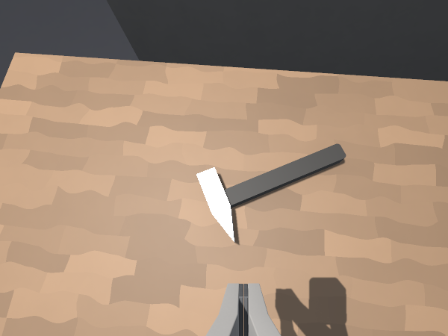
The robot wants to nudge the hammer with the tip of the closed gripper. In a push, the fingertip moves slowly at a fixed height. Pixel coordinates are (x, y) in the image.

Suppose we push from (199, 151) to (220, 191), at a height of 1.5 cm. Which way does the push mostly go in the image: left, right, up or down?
down

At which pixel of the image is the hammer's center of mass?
(224, 197)

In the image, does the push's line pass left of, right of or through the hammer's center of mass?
Through it

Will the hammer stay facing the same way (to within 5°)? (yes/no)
yes
